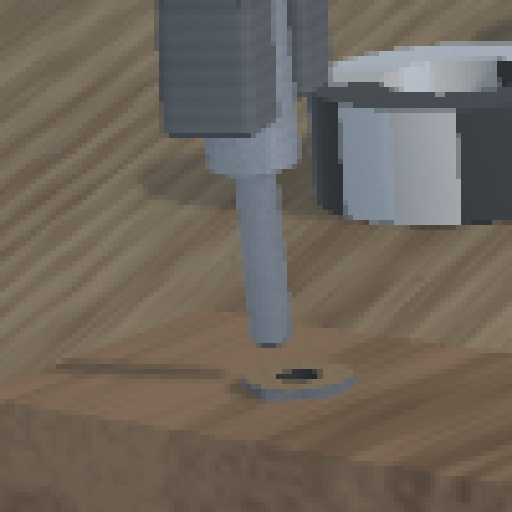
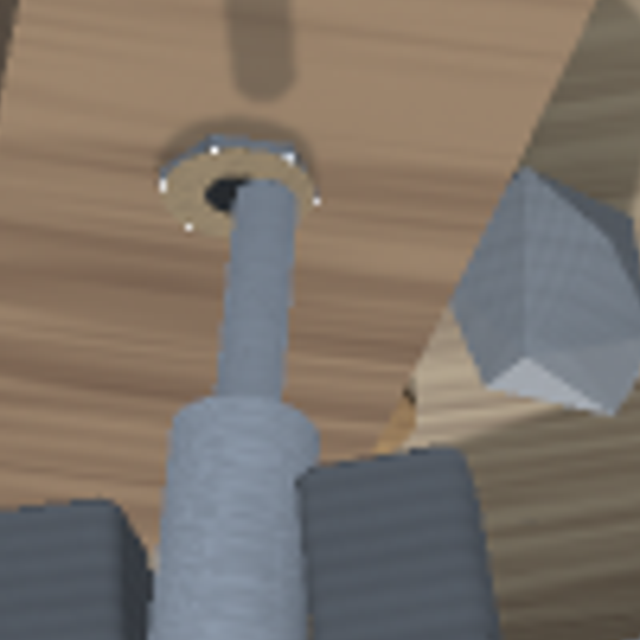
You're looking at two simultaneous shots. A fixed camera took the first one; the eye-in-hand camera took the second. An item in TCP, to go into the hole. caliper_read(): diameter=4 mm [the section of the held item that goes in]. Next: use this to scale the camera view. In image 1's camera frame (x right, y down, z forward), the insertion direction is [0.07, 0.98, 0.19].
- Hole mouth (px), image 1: [298, 375]
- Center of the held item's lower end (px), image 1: [271, 342]
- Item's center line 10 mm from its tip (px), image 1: [261, 241]
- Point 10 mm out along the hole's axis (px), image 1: [292, 271]
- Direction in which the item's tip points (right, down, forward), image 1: [0.10, 0.96, 0.27]
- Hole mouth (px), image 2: [238, 194]
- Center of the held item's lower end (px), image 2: [267, 191]
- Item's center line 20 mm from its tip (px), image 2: [242, 461]
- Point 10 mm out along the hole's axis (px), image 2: [239, 319]
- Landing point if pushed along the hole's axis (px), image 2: [266, 161]
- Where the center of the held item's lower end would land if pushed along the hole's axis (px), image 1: [273, 367]

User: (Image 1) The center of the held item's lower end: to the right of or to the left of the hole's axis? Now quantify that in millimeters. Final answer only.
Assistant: 2.3 mm left

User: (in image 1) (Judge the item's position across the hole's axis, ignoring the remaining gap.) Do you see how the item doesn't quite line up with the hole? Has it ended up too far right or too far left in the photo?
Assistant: It's ended up too far left.

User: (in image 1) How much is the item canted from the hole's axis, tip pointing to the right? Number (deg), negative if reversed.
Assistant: 2

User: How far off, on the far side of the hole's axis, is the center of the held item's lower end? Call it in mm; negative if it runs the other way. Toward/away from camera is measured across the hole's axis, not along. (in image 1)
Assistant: 3.4

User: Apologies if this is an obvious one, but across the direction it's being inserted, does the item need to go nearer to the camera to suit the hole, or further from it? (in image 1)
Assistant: nearer

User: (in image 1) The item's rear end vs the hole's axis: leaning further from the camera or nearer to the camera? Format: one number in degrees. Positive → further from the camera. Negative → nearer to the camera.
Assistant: -5

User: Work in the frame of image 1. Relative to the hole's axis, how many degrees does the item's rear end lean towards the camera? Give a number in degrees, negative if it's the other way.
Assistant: 5

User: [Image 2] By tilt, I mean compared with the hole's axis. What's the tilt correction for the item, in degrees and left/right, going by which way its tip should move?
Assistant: 5° left

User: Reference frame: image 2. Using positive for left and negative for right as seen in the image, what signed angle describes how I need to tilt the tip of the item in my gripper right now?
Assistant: 5°

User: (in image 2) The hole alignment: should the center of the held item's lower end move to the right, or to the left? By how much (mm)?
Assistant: 1.9 mm left

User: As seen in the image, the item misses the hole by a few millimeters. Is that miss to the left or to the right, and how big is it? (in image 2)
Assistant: To the right, 1.9 mm
